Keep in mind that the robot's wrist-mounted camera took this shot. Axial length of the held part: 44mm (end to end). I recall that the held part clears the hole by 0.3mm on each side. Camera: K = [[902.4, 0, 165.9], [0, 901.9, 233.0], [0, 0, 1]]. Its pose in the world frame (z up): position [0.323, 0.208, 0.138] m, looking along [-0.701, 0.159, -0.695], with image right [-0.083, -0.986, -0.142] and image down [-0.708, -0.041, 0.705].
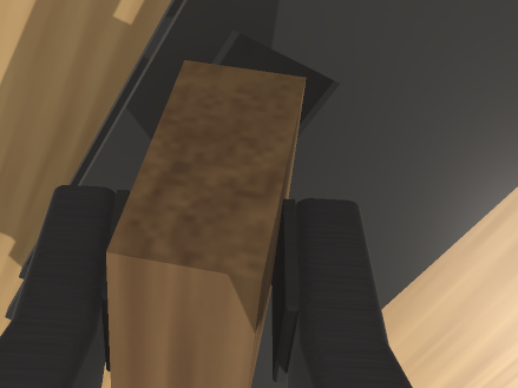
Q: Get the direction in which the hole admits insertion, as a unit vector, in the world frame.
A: [0.00, 0.00, -1.00]
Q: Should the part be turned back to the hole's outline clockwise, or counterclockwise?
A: clockwise
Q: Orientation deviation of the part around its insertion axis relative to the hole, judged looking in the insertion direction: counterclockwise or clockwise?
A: counterclockwise
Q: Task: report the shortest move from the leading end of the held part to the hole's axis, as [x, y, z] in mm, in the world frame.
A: [-0.1, 0.1, 0.0]
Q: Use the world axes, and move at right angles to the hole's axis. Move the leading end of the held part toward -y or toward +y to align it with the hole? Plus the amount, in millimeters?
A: +y, 0.1 mm
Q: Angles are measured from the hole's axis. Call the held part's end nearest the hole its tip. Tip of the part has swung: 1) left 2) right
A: 2
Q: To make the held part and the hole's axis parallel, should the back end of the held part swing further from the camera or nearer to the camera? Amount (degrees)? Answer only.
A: Further, 2.3 deg
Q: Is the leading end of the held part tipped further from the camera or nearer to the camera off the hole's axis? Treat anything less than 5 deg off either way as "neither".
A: neither
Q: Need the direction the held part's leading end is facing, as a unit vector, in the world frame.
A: [-0.05, -0.08, -1.00]
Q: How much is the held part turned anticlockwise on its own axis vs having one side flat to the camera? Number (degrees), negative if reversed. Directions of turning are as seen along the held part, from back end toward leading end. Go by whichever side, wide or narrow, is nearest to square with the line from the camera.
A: 8.7
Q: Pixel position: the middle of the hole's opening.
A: [240, 123]
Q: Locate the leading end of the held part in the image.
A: [237, 147]
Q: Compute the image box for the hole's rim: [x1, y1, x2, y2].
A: [150, 29, 340, 202]
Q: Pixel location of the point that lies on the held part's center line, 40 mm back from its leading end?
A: [186, 324]
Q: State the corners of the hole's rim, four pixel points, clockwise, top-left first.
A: [233, 29], [340, 83], [246, 202], [150, 158]
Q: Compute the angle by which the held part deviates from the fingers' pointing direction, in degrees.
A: 10.3 deg
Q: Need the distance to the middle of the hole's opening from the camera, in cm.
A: 15.6 cm
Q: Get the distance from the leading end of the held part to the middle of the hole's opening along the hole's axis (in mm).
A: 6.5 mm
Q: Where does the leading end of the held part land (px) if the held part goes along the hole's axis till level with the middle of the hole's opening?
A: [240, 123]
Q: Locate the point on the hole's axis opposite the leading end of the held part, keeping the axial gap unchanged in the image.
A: [237, 147]
